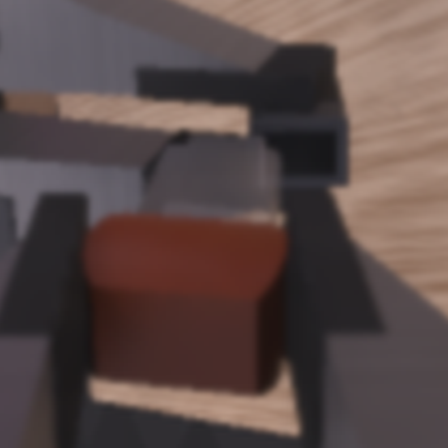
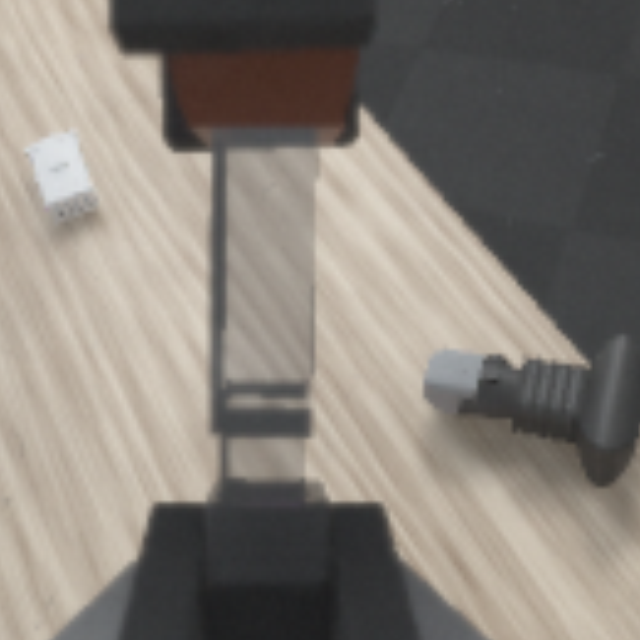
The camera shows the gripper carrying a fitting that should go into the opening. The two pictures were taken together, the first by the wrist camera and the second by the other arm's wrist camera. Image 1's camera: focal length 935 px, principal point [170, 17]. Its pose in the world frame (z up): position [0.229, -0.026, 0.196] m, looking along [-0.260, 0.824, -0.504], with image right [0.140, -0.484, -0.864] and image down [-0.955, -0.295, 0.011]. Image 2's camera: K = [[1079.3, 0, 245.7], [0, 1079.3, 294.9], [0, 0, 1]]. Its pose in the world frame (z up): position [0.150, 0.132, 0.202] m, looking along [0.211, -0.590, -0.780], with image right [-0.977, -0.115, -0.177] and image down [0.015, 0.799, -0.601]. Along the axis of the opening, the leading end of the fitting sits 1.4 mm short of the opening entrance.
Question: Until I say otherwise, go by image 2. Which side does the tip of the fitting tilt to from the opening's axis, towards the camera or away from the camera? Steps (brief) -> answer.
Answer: If it were straight, the fitting would be seen about 82° from end-on
It's seen about 77° from end-on
Its tail end leans 82 - 77 = 5° towards the camera, so its tip points away from the camera
Final answer: away
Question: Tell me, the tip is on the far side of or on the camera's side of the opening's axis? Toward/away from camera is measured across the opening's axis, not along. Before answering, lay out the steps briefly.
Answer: Image 2: tip at [264, 492], opening at [267, 489]
Image 1: tip at [228, 156], opening at [299, 154]
Let g be the gap along the axis, d the offset away from image 2's camera, and s the offset to the right in image 2
s ≈ -0.4 mm
In image 2 it looks -0.2 mm out along the axis: 0.99 g + 0.14 d = -0.2
In image 1 it looks -11.3 mm across the axis (right is positive): 1.0 d - 0.07 s = -11.3
Solving: g = 1.4 mm, d = -11.3 mm
Final answer: camera's side
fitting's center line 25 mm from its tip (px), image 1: [206, 231]
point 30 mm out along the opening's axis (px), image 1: [307, 244]
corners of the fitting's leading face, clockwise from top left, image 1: [193, 133], [263, 137], [262, 179], [194, 175]
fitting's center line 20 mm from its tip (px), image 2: [266, 276]
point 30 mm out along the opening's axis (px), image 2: [265, 200]
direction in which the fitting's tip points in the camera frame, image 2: [-0.01, 1.00, 0.05]
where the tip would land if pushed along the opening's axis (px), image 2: [264, 506]
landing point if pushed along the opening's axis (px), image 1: [228, 153]
